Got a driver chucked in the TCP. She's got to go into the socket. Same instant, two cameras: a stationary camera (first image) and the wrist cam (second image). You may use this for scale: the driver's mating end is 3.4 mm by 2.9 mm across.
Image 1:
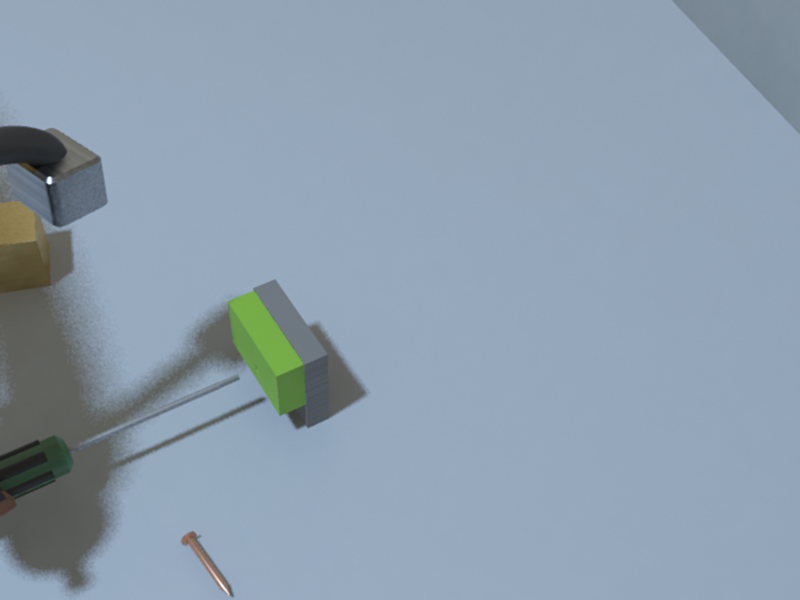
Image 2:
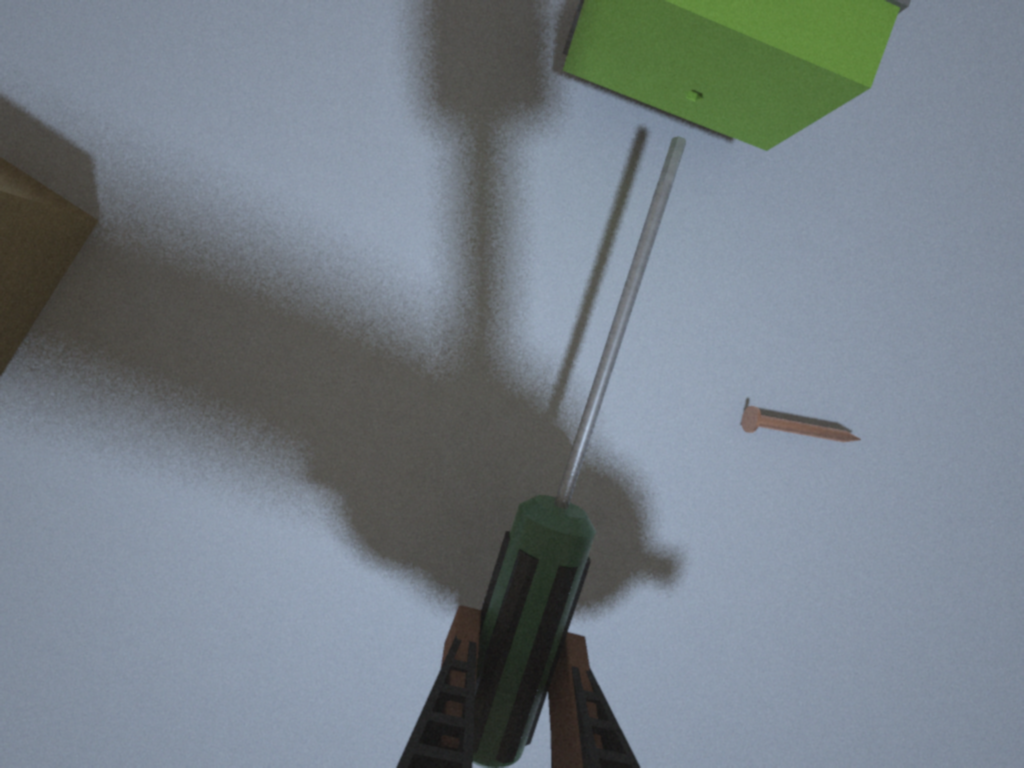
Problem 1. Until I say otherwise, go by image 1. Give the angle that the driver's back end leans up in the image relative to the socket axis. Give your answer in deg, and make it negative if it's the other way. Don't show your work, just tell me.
0
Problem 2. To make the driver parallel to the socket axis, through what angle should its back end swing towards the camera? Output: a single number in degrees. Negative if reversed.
-1
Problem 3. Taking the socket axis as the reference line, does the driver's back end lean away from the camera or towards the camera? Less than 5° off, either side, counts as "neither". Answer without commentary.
neither
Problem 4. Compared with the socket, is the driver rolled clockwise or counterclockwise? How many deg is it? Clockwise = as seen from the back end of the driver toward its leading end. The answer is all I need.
0°
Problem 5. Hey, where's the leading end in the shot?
(238, 376)
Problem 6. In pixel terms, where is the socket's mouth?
(256, 369)
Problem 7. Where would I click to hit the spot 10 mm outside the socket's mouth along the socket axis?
(237, 377)
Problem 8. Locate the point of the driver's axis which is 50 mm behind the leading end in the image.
(140, 419)
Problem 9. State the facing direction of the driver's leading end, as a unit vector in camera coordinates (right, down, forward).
[0.85, -0.37, 0.37]
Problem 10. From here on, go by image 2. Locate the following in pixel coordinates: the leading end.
(679, 139)
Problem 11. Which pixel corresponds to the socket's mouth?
(694, 95)
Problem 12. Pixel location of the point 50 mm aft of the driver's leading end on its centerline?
(607, 361)
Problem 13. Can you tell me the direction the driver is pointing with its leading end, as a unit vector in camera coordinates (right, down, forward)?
[0.30, -0.95, -0.08]
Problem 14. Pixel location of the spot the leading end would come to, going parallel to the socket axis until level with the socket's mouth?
(694, 95)
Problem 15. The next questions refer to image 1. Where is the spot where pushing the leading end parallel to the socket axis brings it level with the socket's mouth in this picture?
(256, 369)
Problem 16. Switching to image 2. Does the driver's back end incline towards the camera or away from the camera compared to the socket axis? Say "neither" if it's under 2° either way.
neither
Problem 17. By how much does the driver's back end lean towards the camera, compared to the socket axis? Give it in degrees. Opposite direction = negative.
0
